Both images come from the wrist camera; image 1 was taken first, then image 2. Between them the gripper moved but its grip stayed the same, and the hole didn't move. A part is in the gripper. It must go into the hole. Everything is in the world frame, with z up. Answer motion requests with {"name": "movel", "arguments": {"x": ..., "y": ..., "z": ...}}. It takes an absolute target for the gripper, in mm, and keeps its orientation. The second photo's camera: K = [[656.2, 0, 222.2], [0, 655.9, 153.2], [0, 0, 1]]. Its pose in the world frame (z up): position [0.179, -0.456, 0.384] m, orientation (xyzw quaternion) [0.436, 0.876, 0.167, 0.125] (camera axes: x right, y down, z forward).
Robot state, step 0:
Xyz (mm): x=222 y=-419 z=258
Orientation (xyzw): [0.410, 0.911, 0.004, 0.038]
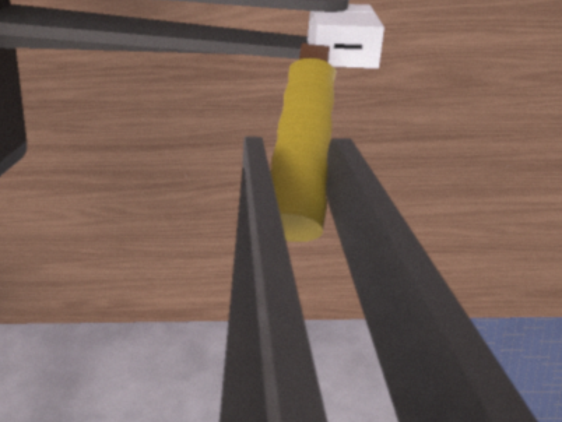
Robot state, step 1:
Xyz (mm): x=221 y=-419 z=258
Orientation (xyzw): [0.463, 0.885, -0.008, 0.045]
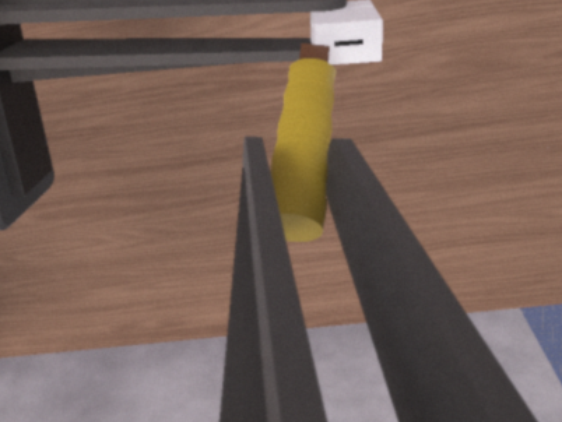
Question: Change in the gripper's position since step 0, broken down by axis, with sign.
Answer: x=-1 y=0 z=0
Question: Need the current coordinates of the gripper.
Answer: x=221 y=-419 z=258
